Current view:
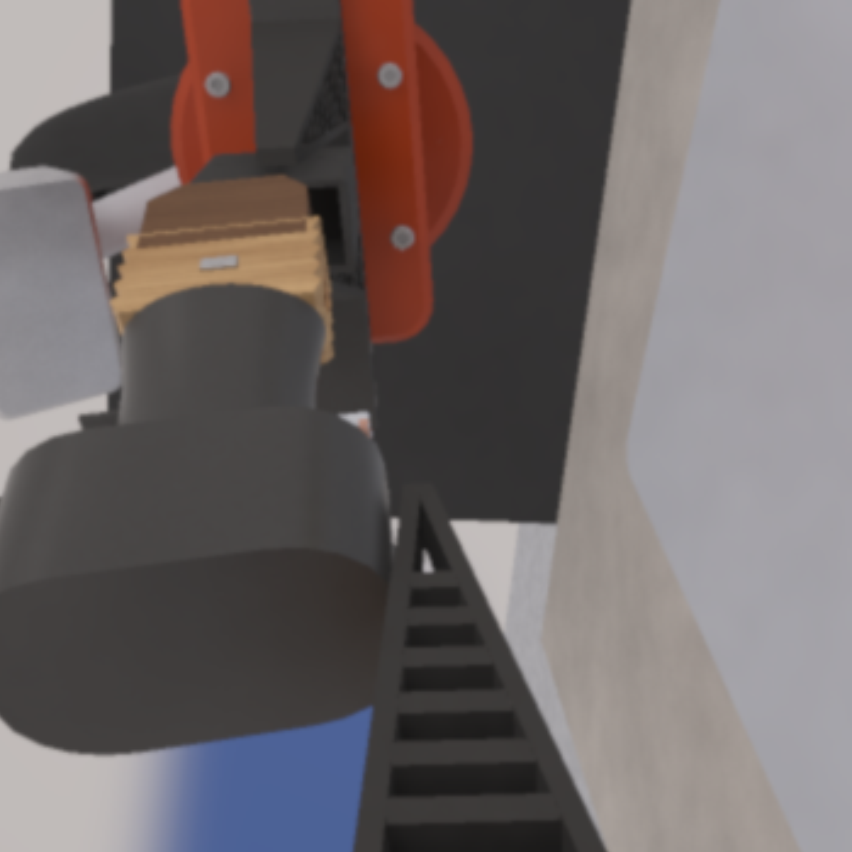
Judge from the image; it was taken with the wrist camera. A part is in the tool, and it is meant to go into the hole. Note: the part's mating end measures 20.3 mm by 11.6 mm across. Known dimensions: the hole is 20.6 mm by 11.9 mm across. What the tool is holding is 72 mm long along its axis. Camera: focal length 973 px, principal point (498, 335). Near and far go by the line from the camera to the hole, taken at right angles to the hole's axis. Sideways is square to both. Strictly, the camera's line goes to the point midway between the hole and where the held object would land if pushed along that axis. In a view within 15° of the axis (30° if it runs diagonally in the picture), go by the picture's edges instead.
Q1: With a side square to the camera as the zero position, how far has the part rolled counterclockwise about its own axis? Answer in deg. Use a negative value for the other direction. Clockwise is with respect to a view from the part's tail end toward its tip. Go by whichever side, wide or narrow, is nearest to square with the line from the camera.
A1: 15
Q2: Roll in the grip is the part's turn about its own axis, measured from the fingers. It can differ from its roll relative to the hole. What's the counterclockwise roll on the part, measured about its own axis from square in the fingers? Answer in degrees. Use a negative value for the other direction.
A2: -1
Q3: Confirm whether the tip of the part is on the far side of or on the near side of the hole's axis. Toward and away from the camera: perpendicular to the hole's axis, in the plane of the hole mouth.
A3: near side
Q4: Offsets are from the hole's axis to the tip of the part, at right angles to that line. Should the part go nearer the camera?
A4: No
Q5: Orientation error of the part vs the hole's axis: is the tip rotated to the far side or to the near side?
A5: near side
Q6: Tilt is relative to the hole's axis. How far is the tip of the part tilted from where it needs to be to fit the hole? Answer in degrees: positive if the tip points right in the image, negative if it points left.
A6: -12°
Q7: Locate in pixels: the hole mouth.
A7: (271, 230)
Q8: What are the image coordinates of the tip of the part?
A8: (238, 204)
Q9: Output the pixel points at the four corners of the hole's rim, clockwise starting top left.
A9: (192, 194), (338, 185), (346, 264), (205, 274)
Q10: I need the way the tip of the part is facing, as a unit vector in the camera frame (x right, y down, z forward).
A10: [-0.16, -0.63, 0.76]
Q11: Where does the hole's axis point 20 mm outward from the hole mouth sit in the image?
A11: (253, 270)
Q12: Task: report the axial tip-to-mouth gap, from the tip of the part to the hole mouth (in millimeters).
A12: 4.8
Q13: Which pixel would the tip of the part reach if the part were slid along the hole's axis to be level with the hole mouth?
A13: (242, 196)
